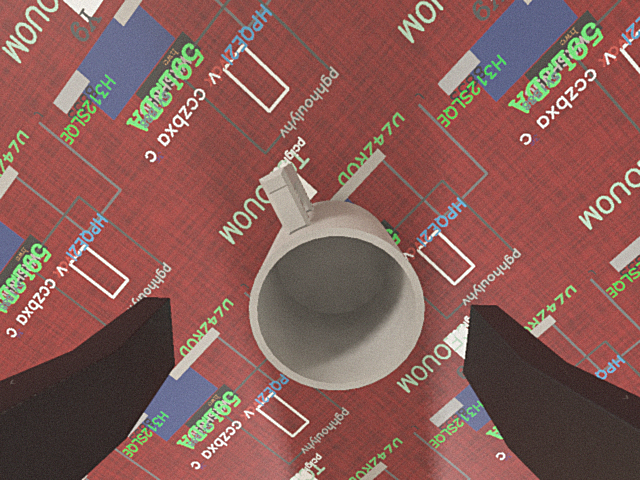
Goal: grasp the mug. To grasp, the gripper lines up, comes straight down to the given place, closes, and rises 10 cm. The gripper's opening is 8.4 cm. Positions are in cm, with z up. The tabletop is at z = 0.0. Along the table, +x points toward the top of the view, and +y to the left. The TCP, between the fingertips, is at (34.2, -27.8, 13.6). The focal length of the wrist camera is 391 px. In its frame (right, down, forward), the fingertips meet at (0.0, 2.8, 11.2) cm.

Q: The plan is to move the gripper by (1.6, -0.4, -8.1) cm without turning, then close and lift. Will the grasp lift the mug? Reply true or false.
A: true

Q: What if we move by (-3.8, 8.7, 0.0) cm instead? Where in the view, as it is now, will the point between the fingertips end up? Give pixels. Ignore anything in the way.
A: (41, 447)

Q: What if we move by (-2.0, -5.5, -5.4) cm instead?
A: (448, 320)

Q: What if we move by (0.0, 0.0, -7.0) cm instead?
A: (321, 263)

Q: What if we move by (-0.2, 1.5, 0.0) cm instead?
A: (266, 342)

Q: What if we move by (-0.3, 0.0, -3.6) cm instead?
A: (320, 297)

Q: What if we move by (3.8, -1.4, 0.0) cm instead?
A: (373, 202)

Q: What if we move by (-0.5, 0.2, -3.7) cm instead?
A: (314, 301)

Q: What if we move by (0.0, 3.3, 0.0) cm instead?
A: (203, 335)
